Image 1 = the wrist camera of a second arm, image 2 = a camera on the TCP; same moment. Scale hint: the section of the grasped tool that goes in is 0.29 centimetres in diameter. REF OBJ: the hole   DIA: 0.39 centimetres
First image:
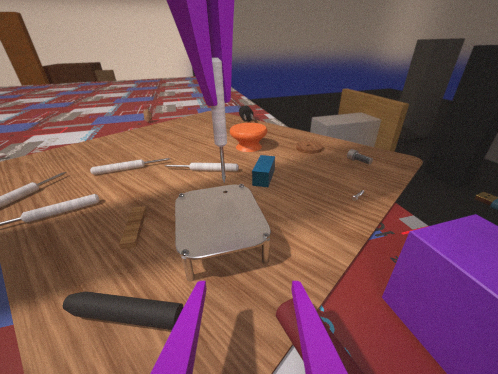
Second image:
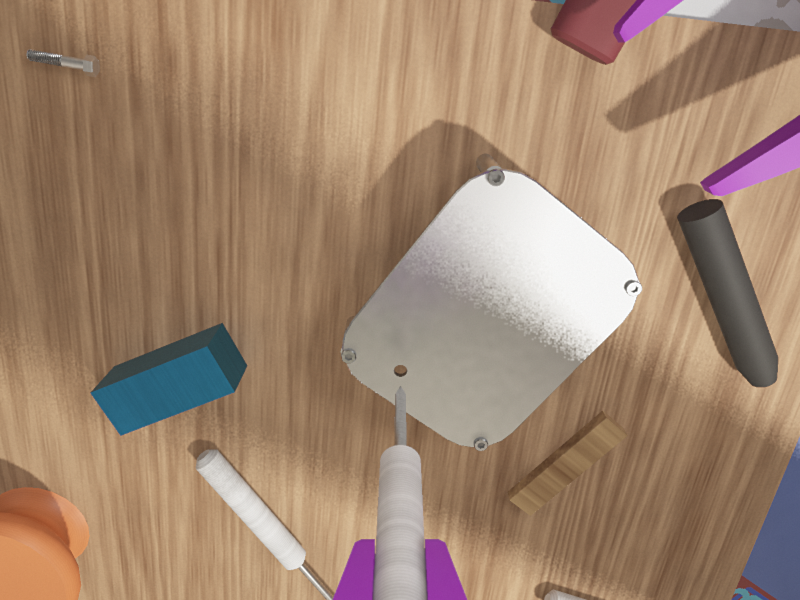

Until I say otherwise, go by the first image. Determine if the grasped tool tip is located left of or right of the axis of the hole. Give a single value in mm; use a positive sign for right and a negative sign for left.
-0.2

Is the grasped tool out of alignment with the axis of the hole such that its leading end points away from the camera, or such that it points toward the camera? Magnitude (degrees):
0.1° toward
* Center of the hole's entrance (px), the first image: [225, 191]
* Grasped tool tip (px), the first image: [224, 182]
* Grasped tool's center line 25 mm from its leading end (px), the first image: [221, 153]
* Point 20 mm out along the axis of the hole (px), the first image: [223, 169]
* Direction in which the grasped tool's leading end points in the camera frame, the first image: [0.02, 0.86, 0.51]
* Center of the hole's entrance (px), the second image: [400, 370]
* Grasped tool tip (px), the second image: [400, 386]
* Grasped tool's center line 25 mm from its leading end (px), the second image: [400, 440]
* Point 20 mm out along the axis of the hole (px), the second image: [400, 408]
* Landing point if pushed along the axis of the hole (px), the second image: [400, 371]
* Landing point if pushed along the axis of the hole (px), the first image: [225, 191]
